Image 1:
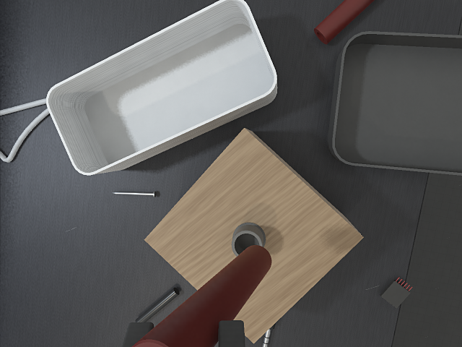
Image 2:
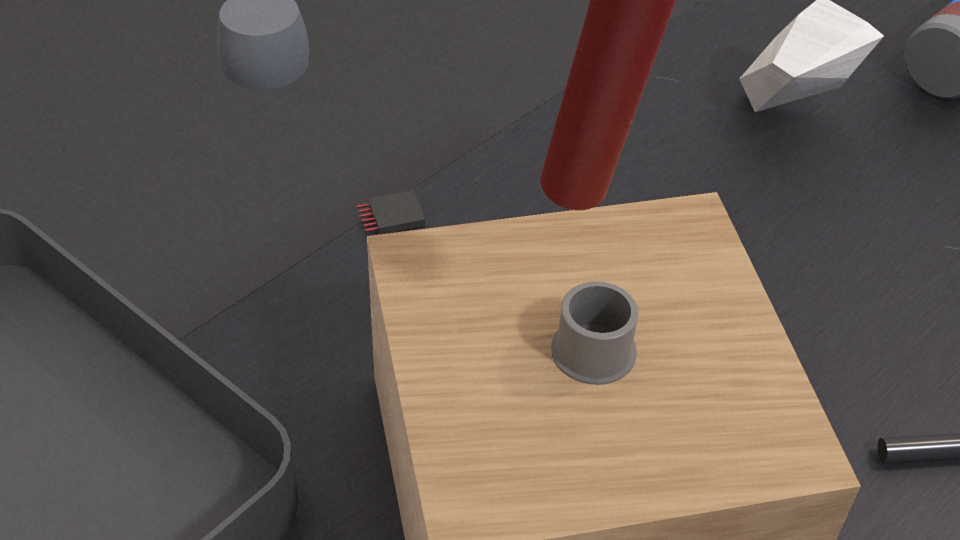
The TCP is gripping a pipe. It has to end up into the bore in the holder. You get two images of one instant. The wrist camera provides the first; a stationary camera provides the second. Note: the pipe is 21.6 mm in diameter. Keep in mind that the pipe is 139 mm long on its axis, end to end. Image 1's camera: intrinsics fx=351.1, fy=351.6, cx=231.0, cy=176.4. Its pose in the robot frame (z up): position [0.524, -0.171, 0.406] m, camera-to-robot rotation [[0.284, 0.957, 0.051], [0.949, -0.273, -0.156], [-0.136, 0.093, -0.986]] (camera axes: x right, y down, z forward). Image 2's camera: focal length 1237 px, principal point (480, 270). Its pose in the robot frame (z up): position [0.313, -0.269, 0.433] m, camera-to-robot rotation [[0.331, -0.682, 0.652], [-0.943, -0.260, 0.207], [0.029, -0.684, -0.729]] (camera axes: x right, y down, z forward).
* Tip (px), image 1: (256, 260)
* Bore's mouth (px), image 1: (246, 245)
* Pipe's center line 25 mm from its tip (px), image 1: (247, 270)
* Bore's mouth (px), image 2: (599, 309)
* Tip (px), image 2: (573, 183)
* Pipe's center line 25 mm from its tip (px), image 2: (590, 131)
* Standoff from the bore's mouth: 58 mm
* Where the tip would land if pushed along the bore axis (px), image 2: (559, 305)
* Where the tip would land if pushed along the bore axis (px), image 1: (260, 238)

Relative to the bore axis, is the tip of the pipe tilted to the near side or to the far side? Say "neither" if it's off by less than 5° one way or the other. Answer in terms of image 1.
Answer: neither

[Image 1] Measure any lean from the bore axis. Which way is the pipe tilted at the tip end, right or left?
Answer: Right

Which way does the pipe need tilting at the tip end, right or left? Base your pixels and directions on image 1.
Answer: Left

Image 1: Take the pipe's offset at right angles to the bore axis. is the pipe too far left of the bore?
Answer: no

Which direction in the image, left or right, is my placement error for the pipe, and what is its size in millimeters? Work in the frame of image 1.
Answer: Right, 10 mm

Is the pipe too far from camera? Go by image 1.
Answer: No

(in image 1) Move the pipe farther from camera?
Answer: Yes
